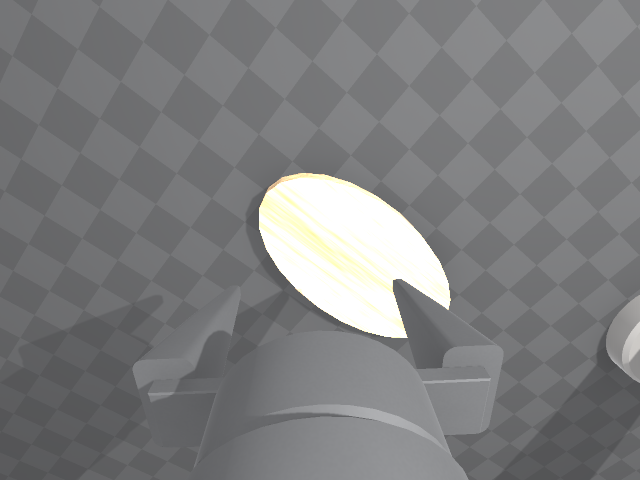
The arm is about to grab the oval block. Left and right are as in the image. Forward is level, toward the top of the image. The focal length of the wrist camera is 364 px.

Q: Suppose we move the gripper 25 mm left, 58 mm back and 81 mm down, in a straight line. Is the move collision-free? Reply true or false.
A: false

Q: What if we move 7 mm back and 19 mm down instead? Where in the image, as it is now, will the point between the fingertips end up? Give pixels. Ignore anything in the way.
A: (316, 280)

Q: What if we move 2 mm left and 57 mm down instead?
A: (312, 242)
